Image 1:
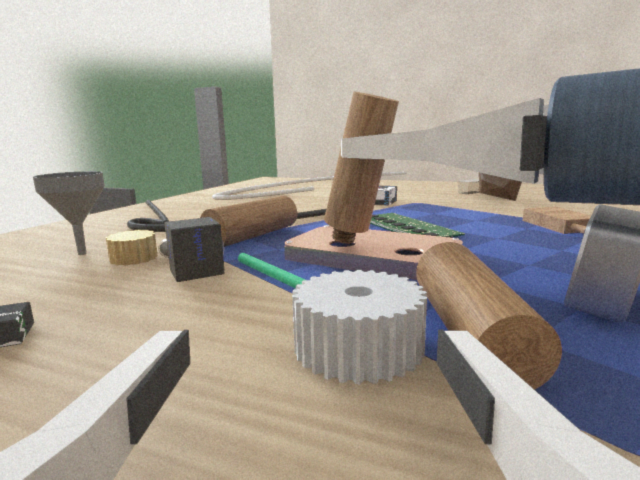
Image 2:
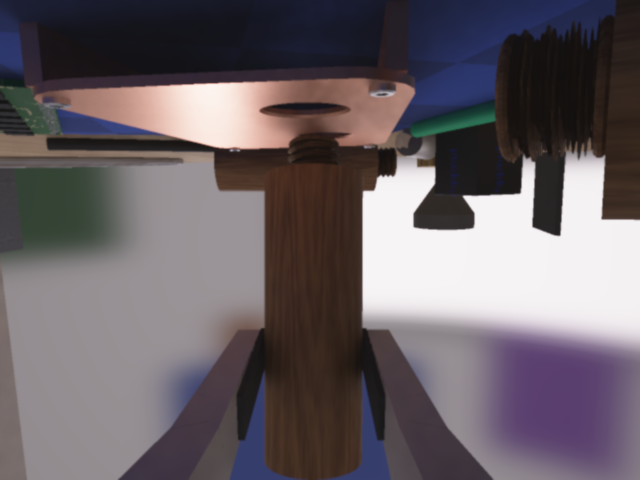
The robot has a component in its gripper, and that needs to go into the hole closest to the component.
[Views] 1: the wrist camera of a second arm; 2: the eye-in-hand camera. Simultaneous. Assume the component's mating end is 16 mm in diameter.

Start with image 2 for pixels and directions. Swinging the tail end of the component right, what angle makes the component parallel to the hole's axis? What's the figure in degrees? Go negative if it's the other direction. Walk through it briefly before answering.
Tip at [313, 143]
50 mm back along its center line: [313, 309]
If it were straight, that would be at [316, 302]
The difference has a component of 2.6 px left
At about 3.27 px/mm, that's 2.6 / 3.27 = 0.8 mm
Its tail end leans asin(0.8 / 50) = 1° that way, so its tip points right
Answer: +1
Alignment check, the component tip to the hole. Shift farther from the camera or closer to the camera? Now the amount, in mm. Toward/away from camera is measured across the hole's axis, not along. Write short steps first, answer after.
Image 2: tip at [313, 143], hole at [324, 135]
Image 1: tip at [342, 238], hole at [342, 243]
Let g be the gap along the axis, d the offset away from image 2's camera, and s the offset to the right in image 2
s ≈ -3.3 mm
In image 2 it looks 2.1 mm out along the axis: 0.99 g + 0.11 d = 2.1
In image 1 it looks 0.4 mm across the axis (right is positive): -0.84 d - 0.54 s = 0.4
Solving: g = 1.9 mm, d = 1.6 mm
Answer: 1.6 mm closer
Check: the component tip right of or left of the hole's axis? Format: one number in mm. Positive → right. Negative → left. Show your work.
Tip at [313, 143], hole at [324, 135]
Gap along the axis ≈ 2.0 mm
Pushed straight in, it lands at [313, 136]
Its miss has a component of 11.0 px left
Scale that way ≈ 3.31 px/mm
Offset = 11.0 / 3.31 = 3.3 mm
Answer: -3.3
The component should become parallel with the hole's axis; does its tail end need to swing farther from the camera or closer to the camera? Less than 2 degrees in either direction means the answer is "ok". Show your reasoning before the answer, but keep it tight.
If it were straight, the component would be seen about 85° from end-on
It's seen about 70° from end-on
Its tail end leans 85 - 70 = 15° closer to the camera, so its tip points farther from the camera
Answer: Farther
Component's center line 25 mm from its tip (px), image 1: [351, 203]
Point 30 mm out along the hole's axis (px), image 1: [341, 197]
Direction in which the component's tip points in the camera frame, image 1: [-0.19, 0.91, 0.37]
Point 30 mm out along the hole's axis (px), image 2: [326, 235]
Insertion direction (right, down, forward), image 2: [-0.02, -0.99, -0.13]
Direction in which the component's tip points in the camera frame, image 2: [0.00, -0.99, 0.12]
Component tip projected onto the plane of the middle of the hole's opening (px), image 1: [343, 241]
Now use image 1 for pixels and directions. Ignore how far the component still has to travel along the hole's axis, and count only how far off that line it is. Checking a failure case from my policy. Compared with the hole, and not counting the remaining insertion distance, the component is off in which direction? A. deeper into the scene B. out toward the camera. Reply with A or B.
A
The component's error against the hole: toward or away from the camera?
Away
